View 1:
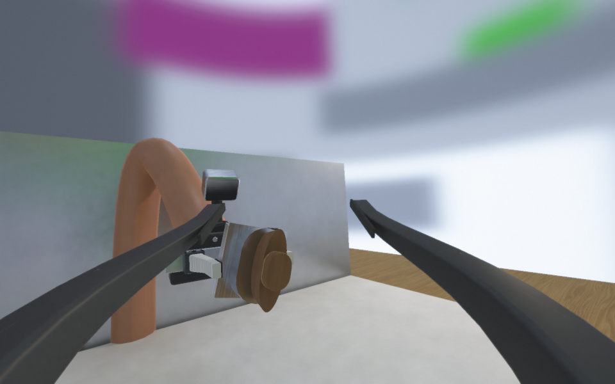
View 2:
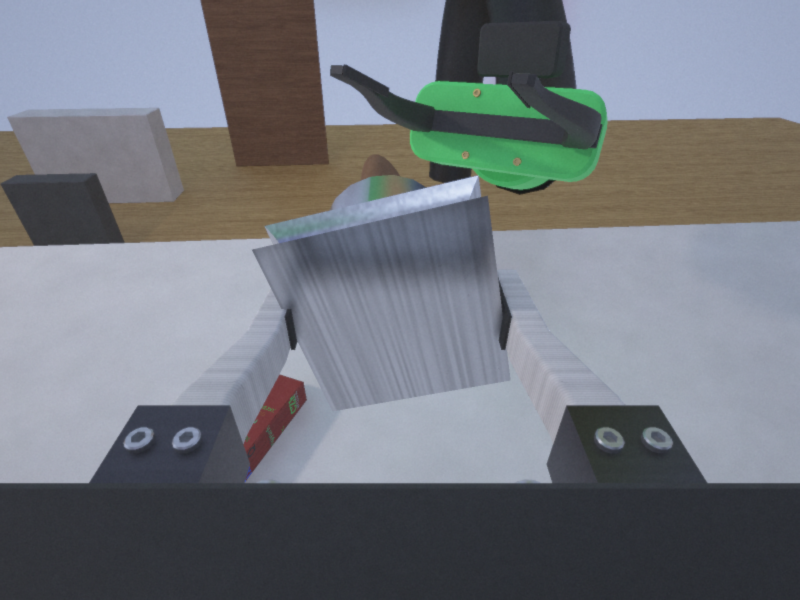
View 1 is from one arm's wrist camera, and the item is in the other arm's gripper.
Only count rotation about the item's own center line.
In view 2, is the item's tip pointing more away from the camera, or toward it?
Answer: Away
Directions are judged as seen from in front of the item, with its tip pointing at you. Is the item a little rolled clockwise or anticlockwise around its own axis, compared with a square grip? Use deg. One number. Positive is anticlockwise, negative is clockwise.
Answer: -14
